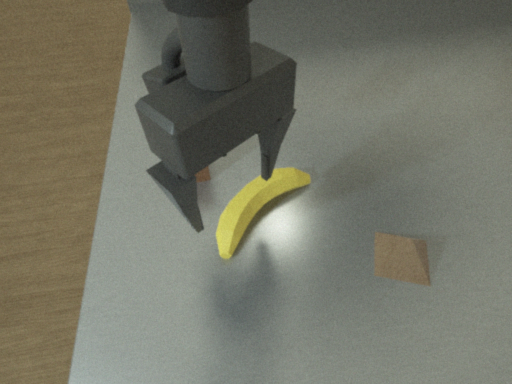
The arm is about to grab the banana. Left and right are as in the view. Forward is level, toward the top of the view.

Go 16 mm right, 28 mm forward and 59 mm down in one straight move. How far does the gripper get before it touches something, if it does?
About 31 mm
